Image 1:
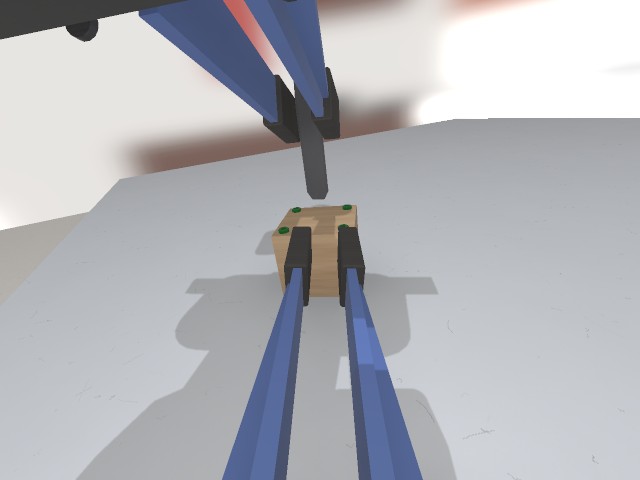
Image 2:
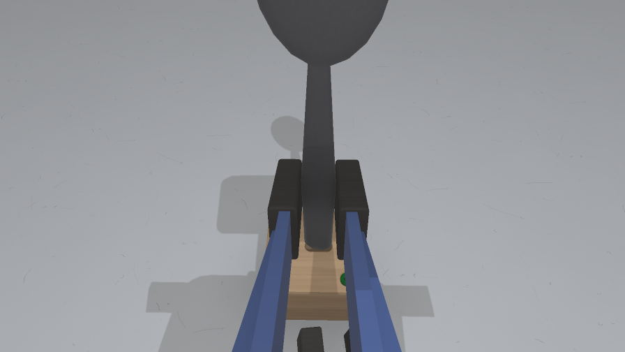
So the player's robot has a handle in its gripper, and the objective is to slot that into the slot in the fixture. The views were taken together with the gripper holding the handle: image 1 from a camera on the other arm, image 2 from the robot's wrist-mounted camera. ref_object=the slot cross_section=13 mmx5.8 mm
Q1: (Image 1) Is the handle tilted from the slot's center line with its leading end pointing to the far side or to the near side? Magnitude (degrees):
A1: 0°
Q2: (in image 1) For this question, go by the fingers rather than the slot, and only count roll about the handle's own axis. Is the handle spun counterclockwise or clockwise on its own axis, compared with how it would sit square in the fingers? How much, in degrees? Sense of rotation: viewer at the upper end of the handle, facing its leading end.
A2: Clockwise, 10°
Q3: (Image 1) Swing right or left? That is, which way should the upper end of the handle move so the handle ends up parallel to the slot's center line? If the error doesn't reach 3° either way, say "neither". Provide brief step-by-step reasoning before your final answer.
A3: Leading end at (318, 198)
30 mm back along its center line: (311, 138)
If it were straight, that would be at (311, 138)
The difference has a component of 0.1 px left
At about 2.1 px/mm, that's 0.1 / 2.1 = 0.0 mm
Its upper end leans asin(0.0 / 30) = 0° that way
Answer: neither
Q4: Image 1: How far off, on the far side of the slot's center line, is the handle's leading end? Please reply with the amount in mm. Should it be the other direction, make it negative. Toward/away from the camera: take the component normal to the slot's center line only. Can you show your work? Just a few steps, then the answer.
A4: Image 1: leading end at (318, 198), slot at (323, 218)
Image 2: leading end at (318, 246), slot at (318, 246)
Let g be the gap along the axis, d the offset away from image 1's camera, and s the offset to the right in image 1
s ≈ -1.6 mm
In image 1 it looks 10.3 mm out along the axis: 0.93 g + 0.37 d = 10.3
In image 2 it looks -0.1 mm out along the axis: 0.47 g + 0.87 d + 0.17 s = -0.1
Solving: g = 14.0 mm, d = -7.4 mm
Answer: -7.4
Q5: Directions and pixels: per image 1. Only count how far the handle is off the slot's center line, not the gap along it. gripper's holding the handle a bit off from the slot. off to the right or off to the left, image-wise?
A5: to the left
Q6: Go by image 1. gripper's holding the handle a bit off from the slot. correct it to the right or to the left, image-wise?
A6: to the right
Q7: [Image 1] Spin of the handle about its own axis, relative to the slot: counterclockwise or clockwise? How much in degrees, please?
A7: Clockwise, 10°
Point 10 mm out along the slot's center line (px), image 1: (321, 201)
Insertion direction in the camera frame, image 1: [0.11, 0.89, 0.44]
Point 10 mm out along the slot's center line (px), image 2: (318, 235)
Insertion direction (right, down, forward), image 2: [0.01, 0.63, 0.78]
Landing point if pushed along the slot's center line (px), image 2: (317, 261)
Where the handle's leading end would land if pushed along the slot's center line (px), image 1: (321, 223)
